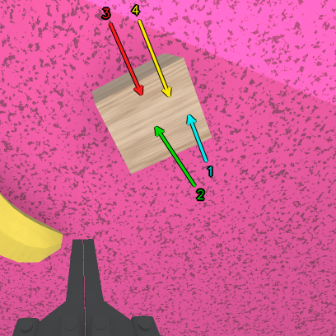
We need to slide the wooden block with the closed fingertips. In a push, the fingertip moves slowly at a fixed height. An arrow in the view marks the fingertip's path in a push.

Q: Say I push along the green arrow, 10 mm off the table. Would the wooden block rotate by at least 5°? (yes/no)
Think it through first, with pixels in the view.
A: The push goes from (194, 185) to (156, 127).
In the view, it goes mostly up.
The center of mass is at (147, 112).
The push's line passes through the center of mass.
Pushing up, through the center of mass, slides it with almost no turn.
Answer: no
